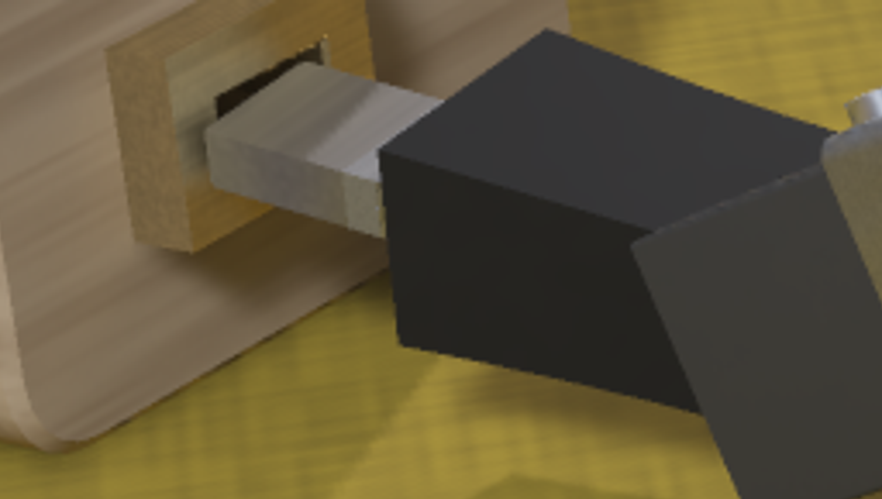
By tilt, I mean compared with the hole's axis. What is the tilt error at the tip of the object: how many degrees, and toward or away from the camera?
4° toward the camera
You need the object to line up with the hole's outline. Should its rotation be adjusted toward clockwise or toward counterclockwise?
It should be adjusted toward clockwise.
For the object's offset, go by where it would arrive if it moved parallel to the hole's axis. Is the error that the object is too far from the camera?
No
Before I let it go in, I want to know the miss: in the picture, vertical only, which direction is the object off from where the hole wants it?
Down
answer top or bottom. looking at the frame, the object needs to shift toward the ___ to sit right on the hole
top
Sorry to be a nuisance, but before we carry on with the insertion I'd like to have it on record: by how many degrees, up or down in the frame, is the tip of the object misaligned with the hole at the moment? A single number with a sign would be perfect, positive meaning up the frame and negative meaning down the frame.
+6°
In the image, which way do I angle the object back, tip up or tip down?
Tip down
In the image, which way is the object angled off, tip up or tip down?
Tip up
